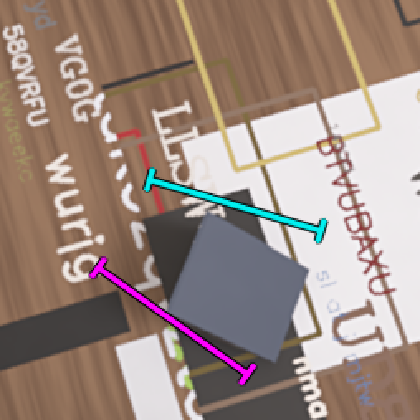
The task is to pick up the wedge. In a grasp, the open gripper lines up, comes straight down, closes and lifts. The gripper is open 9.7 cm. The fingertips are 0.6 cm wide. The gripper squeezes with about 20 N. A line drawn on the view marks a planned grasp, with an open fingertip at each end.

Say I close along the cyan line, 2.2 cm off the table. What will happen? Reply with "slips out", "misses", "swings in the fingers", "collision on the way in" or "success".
misses
